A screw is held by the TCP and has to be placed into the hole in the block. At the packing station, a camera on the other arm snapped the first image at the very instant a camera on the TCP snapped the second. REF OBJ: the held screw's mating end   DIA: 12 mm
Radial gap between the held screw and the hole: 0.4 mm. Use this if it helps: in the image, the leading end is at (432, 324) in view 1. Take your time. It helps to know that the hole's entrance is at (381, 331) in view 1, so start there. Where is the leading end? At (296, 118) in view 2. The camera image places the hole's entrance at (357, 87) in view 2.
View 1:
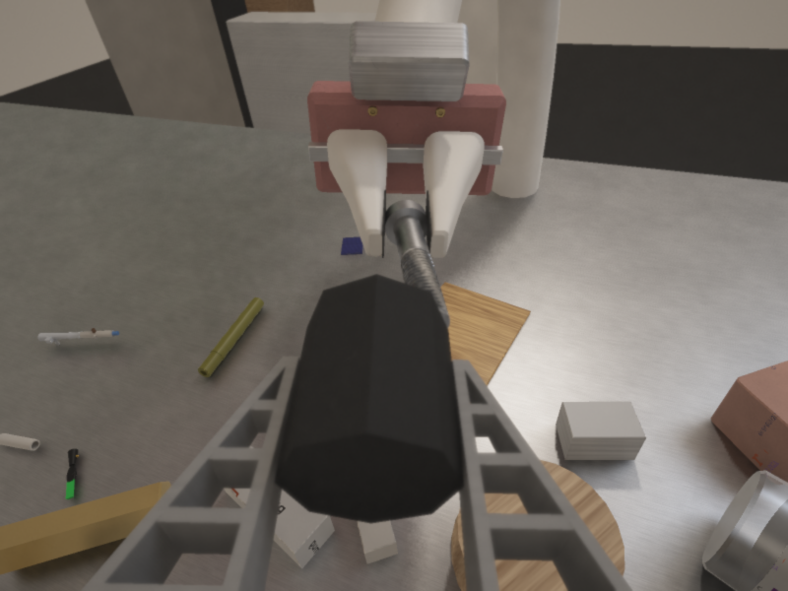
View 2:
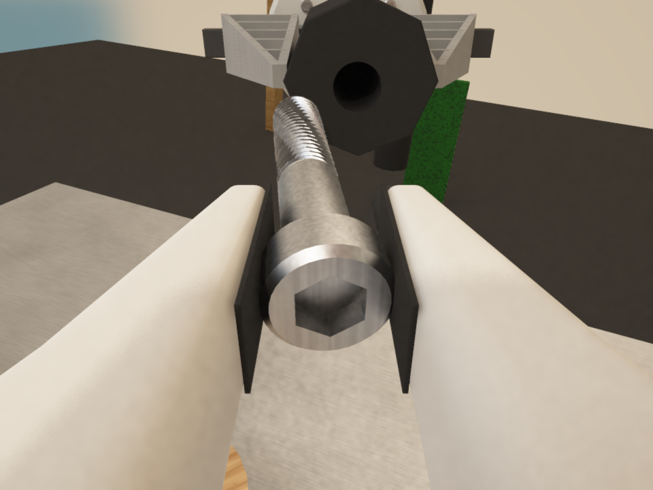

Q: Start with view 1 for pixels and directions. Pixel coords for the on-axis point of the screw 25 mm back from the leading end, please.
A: (420, 278)
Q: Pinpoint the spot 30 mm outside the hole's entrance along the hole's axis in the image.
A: (384, 266)
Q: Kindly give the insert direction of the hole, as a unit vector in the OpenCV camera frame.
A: [-0.01, 0.67, -0.74]
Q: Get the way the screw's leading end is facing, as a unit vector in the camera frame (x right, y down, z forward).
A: [0.10, 0.60, -0.79]
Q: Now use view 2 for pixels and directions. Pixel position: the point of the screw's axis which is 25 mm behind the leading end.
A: (303, 160)
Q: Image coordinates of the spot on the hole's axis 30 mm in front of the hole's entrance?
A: (365, 117)
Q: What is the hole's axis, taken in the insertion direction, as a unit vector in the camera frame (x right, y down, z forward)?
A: [0.00, -0.50, 0.87]
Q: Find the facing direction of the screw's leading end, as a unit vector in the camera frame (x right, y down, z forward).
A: [-0.12, -0.57, 0.82]
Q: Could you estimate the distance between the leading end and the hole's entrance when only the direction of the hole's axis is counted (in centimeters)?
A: 0.9
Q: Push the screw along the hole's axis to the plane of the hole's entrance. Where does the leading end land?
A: (297, 109)
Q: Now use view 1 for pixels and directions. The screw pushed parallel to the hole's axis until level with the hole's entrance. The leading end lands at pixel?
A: (433, 345)
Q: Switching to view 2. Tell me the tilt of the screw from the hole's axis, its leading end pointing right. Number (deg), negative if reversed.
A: -7
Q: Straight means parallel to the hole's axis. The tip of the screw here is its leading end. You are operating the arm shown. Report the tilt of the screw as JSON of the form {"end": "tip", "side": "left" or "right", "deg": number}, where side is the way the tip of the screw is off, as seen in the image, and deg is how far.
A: {"end": "tip", "side": "left", "deg": 7}
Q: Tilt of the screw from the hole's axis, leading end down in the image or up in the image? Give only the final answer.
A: Up
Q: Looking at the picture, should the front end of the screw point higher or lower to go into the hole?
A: lower
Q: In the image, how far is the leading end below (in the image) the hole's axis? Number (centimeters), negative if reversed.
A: +0.6
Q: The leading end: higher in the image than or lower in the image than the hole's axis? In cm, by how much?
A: 0.6 cm lower
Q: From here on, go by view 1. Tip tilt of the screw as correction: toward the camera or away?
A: As correction, the tip should be tilted 5° away from the camera.
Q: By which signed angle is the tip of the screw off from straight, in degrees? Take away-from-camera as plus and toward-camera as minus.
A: -5°
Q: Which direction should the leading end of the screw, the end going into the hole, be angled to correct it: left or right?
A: left
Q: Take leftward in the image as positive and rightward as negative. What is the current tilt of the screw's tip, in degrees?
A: -7°
